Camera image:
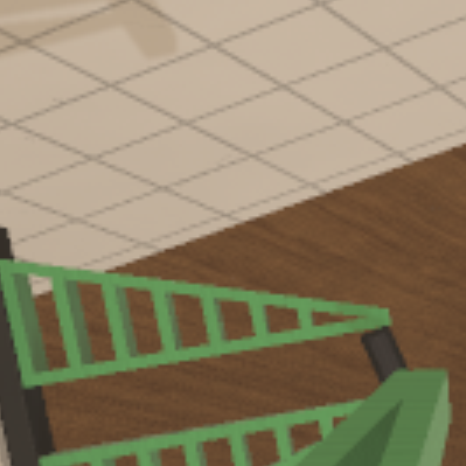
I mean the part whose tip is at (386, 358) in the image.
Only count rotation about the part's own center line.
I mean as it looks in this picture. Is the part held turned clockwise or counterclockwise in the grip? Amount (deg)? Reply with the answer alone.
counterclockwise, 13.2°

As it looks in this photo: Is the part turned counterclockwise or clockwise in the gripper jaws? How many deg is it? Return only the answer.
counterclockwise, 13.2°
